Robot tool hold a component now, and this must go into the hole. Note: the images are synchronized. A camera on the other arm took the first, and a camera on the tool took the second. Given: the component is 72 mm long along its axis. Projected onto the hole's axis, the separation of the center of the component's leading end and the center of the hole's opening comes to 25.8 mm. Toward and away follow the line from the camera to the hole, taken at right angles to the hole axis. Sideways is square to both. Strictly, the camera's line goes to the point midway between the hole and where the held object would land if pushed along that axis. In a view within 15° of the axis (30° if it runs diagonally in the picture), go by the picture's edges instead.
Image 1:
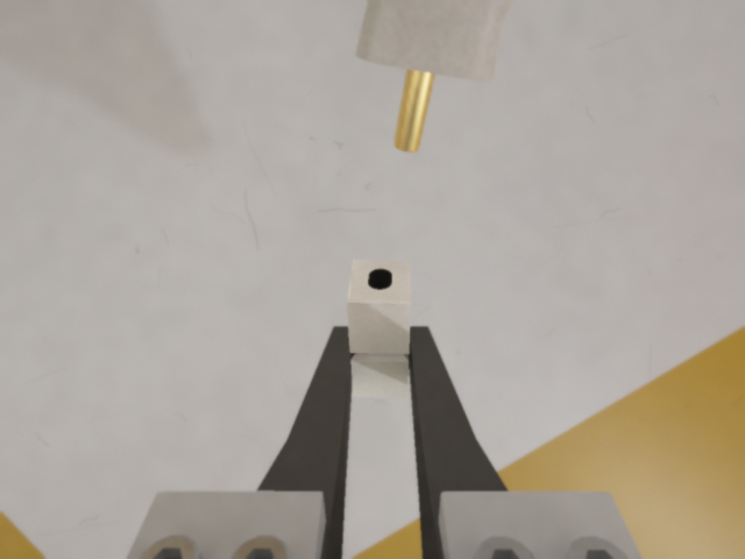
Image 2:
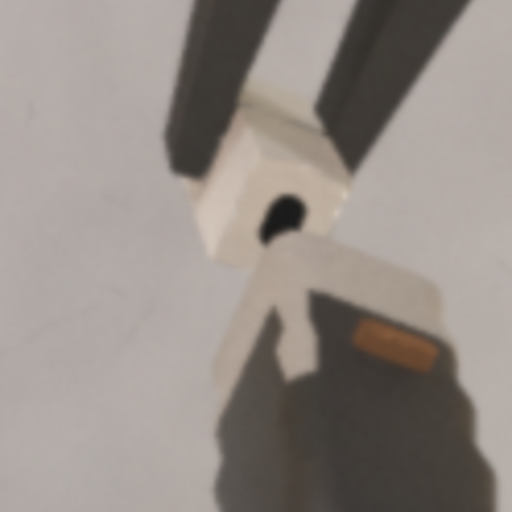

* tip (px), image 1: (406, 144)
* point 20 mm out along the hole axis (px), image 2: (324, 315)
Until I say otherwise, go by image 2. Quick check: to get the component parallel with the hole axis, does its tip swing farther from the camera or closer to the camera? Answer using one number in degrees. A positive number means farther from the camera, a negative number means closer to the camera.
-7.2
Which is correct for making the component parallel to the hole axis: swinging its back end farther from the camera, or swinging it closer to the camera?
farther
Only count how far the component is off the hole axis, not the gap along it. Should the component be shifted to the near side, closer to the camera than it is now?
No
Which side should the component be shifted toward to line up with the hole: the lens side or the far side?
the far side
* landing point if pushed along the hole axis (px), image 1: (402, 295)
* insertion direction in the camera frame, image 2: [-0.24, -0.57, 0.78]
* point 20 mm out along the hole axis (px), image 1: (378, 171)
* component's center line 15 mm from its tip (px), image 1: (430, 19)
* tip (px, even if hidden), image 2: (319, 287)
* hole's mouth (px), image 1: (380, 278)
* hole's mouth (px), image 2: (282, 222)
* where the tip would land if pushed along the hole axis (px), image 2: (265, 169)
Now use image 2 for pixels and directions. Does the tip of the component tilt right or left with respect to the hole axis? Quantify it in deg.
right, 6.5°
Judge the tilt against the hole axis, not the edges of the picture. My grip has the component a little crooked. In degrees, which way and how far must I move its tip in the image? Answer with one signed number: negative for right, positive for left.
6.5°
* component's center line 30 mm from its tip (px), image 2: (344, 454)
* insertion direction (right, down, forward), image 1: [0.02, 0.81, 0.58]
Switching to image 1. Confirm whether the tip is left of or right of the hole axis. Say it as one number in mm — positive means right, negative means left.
3.9
